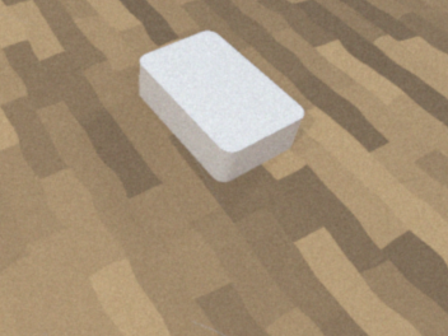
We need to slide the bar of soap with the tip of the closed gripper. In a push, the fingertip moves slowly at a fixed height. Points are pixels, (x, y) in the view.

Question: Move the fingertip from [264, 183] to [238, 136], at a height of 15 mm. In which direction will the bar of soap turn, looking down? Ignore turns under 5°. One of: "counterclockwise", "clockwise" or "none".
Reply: none
